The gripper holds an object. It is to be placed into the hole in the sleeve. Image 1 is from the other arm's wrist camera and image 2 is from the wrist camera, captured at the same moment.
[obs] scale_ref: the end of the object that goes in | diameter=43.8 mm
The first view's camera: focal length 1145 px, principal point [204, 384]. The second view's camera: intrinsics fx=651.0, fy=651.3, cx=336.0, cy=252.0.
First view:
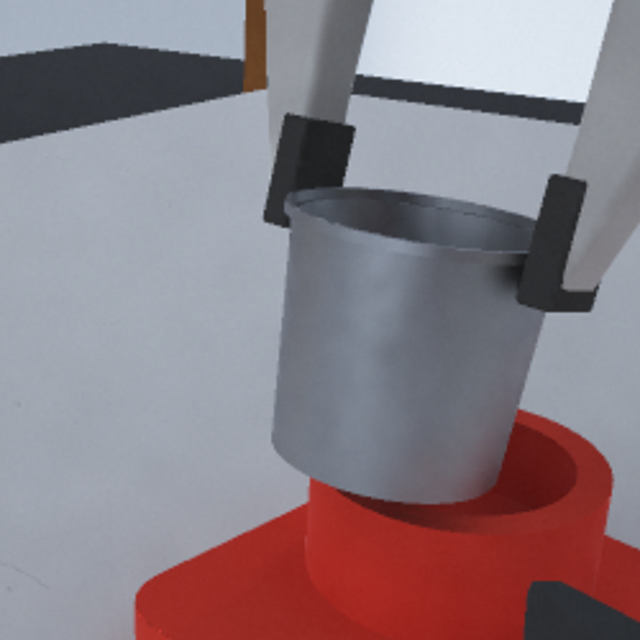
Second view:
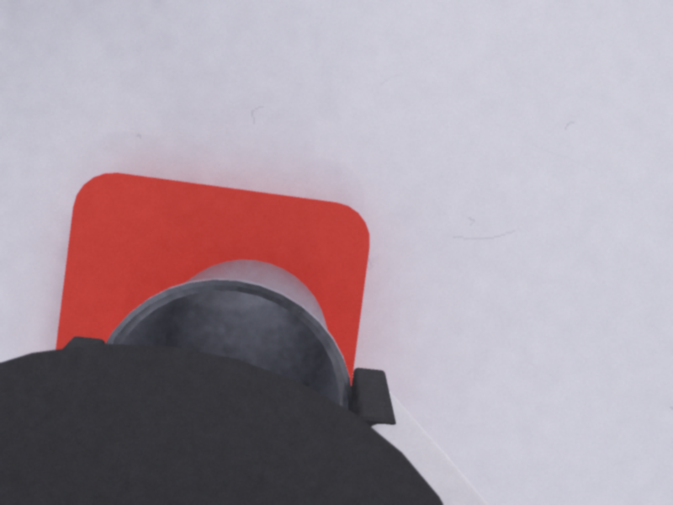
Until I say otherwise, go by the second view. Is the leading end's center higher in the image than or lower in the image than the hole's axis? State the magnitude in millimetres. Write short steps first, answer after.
Leading end at [245, 340], hole at [222, 404]
Gap along the axis ≈ 5.9 mm
Pushed straight in, it lands at [247, 336]
Its miss has a component of 67.0 px toward the top of the picture
Scale that way ≈ 3.6 px/mm
Offset = 67.0 / 3.6 = 18.6 mm
So: Higher, 18.6 mm
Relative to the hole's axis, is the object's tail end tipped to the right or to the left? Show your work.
Leading end at [245, 340]
10 mm back along its center line: [241, 351]
If it were straight, that would be at [243, 346]
The difference has a component of 1.5 px to the left
At about 4.0 px/mm, that's 1.5 / 4.0 = 0.4 mm
Its tail end leans asin(0.4 / 10) = 2° that way, so its leading end points to the right
So: Left
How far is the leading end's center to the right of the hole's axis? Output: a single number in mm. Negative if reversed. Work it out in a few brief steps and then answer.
Leading end at [245, 340], hole at [222, 404]
Gap along the axis ≈ 5.9 mm
Pushed straight in, it lands at [247, 336]
Its miss has a component of 24.7 px to the right
Scale that way ≈ 3.65 px/mm
Offset = 24.7 / 3.65 = 6.8 mm
So: 6.8
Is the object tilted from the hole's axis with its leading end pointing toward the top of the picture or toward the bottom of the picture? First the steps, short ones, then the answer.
Leading end at [245, 340]
10 mm back along its center line: [241, 351]
If it were straight, that would be at [243, 346]
The difference has a component of 5.0 px toward the bottom of the picture
At about 3.95 px/mm, that's 5.0 / 3.95 = 1.3 mm
Its tail end leans asin(1.3 / 10) = 7° that way, so its leading end points toward the top of the picture
So: Up
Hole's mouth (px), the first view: [458, 457]
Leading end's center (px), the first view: [383, 453]
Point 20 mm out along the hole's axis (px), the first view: [468, 367]
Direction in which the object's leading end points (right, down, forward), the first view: [-0.12, 0.94, 0.33]
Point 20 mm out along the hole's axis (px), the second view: [214, 425]
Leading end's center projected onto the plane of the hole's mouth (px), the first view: [381, 480]
